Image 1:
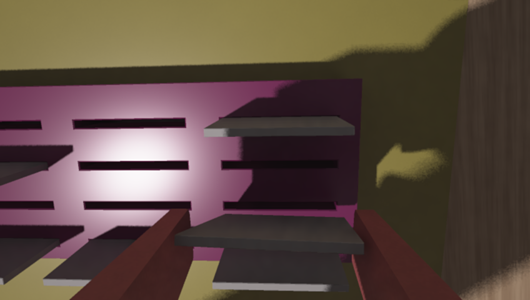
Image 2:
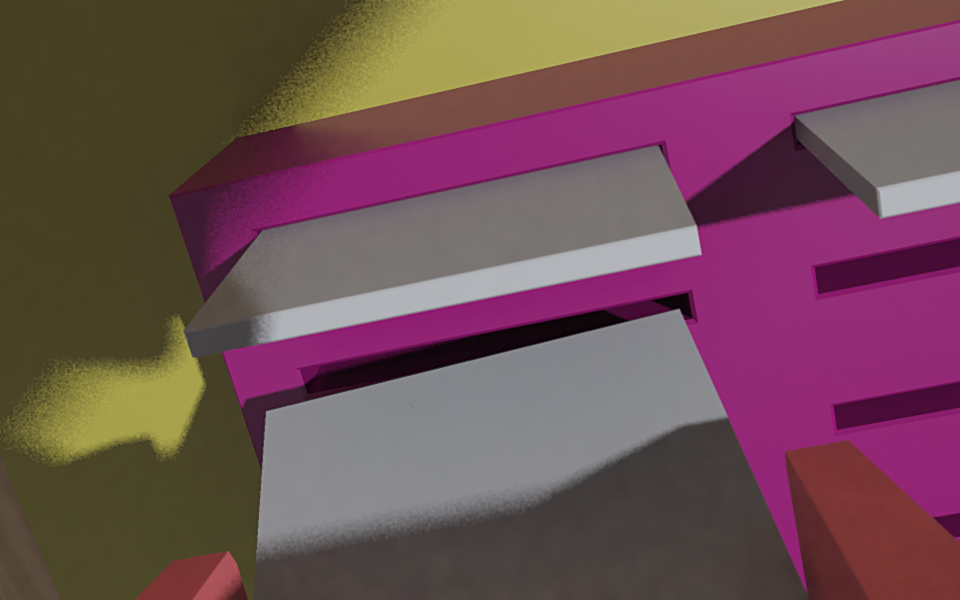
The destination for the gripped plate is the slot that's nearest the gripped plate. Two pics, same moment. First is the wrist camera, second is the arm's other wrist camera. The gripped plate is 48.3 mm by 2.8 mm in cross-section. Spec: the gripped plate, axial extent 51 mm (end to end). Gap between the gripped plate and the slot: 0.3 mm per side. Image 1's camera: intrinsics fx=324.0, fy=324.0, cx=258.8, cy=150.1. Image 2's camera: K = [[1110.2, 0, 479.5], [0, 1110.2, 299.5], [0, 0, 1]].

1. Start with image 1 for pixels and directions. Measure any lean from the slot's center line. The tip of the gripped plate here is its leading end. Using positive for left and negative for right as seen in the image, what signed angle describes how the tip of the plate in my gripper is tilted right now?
-5.6°
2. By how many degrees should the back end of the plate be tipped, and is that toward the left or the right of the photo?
5.6°, toward the right.
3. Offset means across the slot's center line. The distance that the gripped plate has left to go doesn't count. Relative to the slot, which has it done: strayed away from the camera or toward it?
away
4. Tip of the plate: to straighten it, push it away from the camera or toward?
Toward
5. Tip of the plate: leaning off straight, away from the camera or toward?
Away
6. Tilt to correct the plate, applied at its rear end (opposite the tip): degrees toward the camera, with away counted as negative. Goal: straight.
-16.1°
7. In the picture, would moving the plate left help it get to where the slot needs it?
Yes
